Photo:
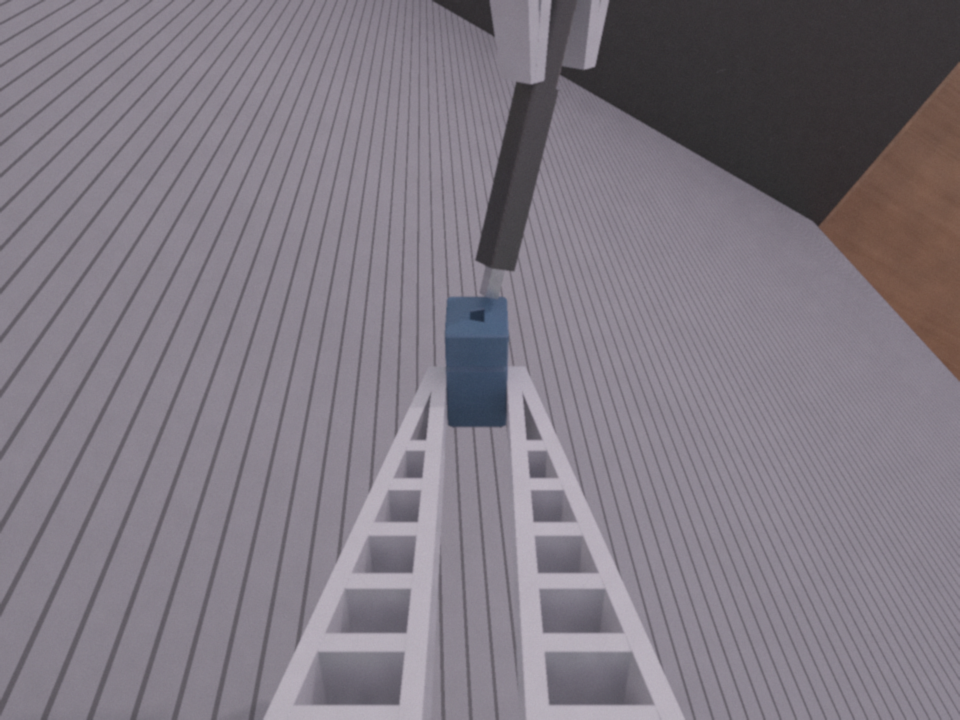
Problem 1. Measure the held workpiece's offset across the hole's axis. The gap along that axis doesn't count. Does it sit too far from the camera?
Yes.
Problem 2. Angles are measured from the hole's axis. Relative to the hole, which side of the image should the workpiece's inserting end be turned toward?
Right
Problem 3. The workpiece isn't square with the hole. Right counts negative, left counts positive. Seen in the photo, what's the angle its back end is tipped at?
-13°
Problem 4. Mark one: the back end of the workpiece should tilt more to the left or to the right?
left
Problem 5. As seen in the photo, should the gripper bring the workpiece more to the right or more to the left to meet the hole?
It should bring it more to the left.
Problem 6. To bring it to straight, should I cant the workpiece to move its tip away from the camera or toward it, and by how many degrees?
Tip away from the camera, 21°
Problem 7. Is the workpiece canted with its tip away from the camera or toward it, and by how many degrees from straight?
Tip toward the camera, 21°
